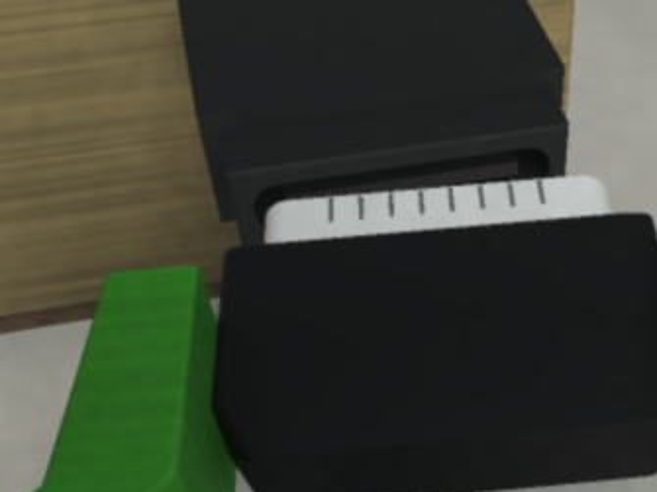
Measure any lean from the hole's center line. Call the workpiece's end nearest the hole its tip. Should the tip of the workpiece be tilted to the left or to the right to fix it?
The tip should be tilted to the left.
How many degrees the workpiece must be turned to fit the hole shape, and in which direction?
3° clockwise
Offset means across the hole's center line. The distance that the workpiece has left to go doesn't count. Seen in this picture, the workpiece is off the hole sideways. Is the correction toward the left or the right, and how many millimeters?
Toward the left, 2.4 mm
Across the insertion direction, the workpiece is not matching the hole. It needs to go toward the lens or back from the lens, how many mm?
Back from the lens, 7.7 mm.
